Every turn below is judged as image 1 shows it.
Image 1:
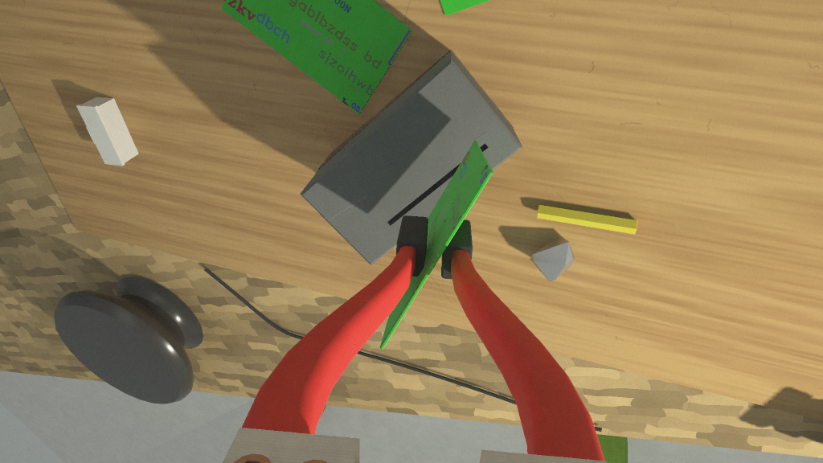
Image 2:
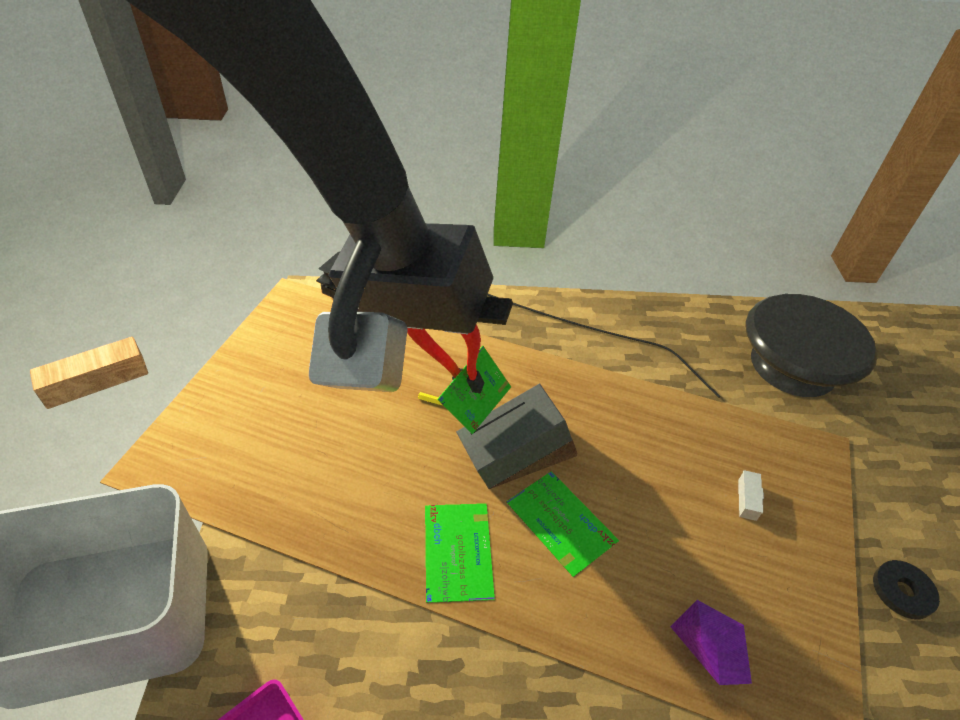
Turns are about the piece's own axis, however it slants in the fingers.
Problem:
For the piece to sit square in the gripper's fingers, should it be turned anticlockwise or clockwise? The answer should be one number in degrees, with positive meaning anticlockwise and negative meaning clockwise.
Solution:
26
